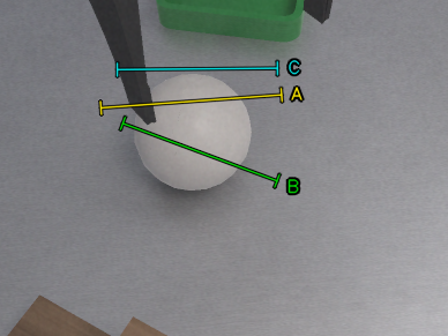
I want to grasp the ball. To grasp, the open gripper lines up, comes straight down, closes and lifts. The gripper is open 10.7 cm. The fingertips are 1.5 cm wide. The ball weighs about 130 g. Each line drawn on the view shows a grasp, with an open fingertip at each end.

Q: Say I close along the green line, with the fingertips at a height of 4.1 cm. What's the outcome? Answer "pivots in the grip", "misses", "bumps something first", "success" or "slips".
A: success
